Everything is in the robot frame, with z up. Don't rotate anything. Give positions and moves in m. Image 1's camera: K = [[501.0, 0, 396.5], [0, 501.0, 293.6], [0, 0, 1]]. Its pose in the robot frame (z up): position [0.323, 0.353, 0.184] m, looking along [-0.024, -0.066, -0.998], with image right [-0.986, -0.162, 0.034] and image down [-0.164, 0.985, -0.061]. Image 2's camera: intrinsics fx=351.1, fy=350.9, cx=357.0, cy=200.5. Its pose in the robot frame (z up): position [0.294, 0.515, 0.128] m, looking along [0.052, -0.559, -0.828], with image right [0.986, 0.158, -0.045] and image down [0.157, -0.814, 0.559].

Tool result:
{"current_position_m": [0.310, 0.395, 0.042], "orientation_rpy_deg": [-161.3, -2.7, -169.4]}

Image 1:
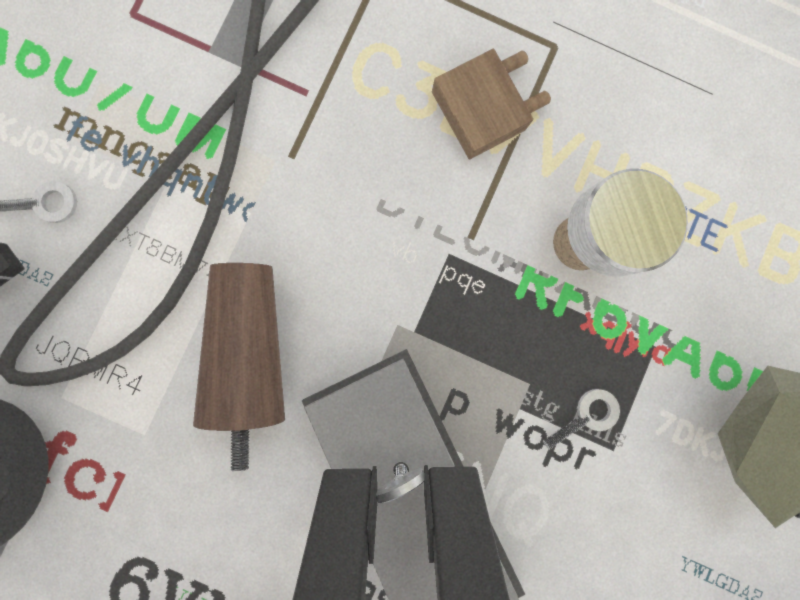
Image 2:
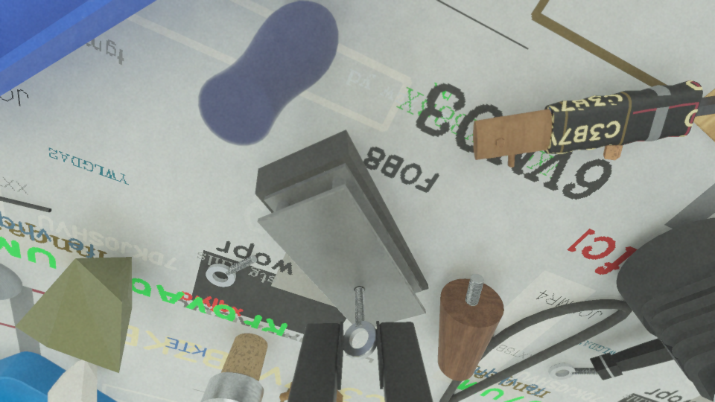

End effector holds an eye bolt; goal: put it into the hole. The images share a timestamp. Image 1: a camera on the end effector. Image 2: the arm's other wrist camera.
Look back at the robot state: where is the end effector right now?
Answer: [0.310, 0.395, 0.042]
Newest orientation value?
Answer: [-161.3, -2.7, -169.4]
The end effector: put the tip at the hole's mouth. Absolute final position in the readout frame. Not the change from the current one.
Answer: [0.310, 0.395, 0.042]
